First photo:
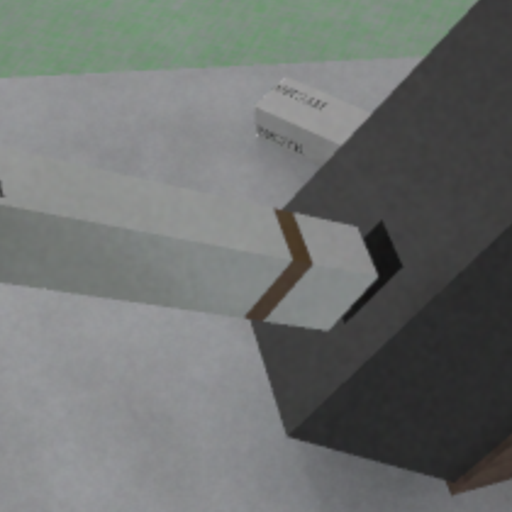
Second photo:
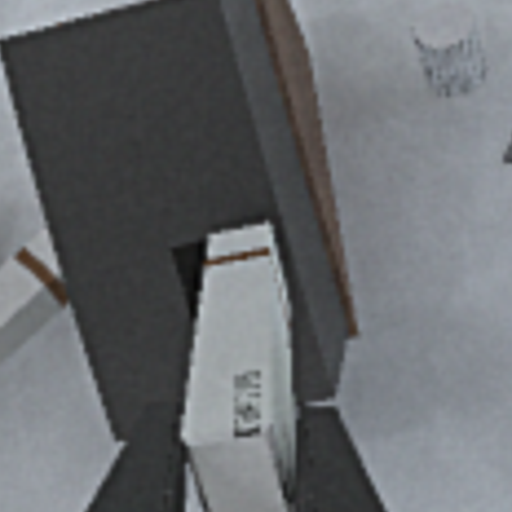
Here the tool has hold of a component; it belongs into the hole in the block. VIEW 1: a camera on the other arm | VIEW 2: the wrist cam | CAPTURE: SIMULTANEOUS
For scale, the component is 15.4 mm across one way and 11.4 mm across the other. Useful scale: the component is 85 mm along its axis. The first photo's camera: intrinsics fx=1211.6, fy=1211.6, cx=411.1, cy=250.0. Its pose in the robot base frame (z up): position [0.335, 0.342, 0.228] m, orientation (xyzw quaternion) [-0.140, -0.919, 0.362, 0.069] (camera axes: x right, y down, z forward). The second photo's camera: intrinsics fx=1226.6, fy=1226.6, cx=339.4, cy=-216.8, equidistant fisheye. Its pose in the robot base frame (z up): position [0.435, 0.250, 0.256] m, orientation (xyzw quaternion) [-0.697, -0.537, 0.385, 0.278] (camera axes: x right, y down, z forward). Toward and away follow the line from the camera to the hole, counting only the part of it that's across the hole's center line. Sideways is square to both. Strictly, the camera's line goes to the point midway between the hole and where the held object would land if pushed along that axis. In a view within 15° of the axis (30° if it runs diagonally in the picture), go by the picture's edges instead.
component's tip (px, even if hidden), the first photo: (346, 279)
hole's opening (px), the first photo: (363, 271)
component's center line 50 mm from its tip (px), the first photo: (90, 232)
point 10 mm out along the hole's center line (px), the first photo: (325, 255)
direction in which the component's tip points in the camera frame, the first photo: [0.73, 0.16, 0.66]
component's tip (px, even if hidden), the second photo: (249, 264)
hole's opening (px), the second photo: (212, 280)
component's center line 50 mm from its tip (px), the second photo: (244, 372)
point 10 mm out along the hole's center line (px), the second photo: (203, 292)
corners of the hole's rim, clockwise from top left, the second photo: (170, 247), (231, 233), (254, 312), (193, 325)
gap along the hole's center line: 12 mm
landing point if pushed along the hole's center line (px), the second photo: (257, 250)
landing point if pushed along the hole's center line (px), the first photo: (393, 298)

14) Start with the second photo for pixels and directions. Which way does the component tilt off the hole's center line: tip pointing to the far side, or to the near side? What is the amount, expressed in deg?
near side, 2°

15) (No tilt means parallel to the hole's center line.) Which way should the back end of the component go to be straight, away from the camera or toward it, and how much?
Toward the camera, 2 degrees.

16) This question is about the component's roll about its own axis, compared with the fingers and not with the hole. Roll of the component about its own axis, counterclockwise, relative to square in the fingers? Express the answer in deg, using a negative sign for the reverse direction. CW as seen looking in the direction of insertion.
14

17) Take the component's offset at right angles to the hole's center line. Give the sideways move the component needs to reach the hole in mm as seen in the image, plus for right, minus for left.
-4 mm

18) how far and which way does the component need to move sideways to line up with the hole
4 mm left

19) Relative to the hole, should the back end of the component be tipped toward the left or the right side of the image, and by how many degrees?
Toward the left side, 9 degrees

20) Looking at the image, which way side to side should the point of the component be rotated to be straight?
Right

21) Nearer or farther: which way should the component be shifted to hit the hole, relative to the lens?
Farther

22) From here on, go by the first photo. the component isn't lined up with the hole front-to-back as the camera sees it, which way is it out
forward, toward the camera

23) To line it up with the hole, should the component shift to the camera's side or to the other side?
the other side

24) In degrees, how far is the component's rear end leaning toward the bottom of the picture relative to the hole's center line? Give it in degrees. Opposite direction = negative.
9

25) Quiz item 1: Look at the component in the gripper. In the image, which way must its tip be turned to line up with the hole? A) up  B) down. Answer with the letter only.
B
